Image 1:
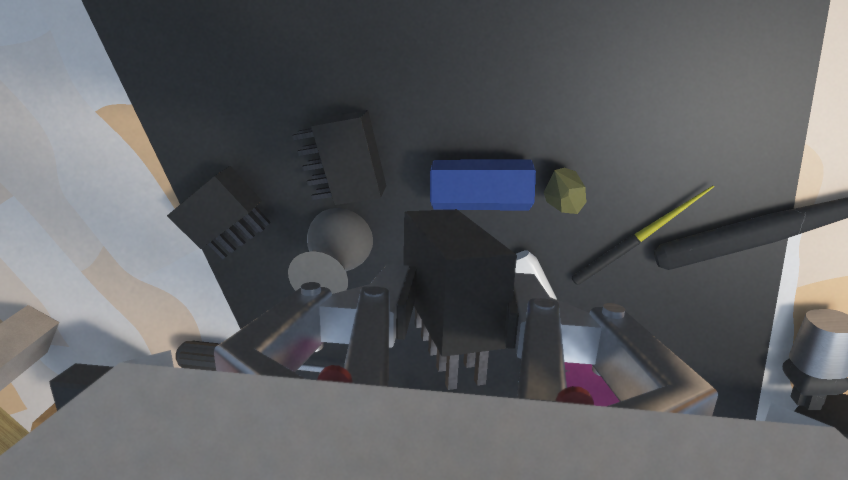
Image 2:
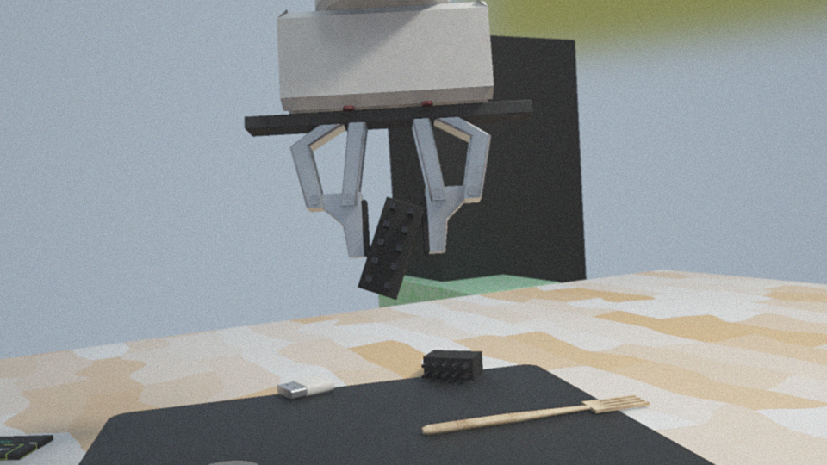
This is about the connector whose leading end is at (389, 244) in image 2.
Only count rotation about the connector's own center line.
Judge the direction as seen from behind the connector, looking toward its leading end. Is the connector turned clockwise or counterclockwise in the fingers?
counterclockwise
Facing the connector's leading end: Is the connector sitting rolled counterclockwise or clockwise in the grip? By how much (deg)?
21 degrees clockwise
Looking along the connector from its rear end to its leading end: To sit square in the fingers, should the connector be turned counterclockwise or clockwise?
clockwise
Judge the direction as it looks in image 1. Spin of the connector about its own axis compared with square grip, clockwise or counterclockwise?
counterclockwise
